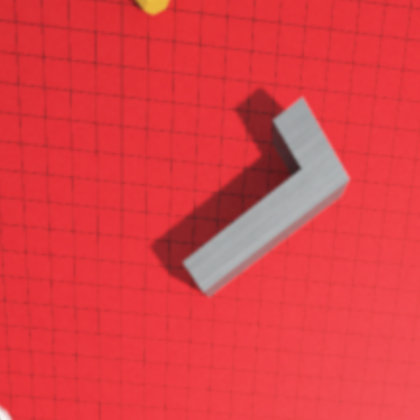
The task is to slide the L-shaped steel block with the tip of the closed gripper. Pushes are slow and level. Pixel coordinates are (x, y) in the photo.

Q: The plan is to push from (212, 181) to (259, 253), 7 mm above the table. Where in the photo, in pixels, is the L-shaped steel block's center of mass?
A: (272, 210)

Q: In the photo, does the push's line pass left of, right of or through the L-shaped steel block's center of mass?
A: Left of it

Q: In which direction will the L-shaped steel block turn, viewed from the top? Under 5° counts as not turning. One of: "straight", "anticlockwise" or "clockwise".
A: anticlockwise
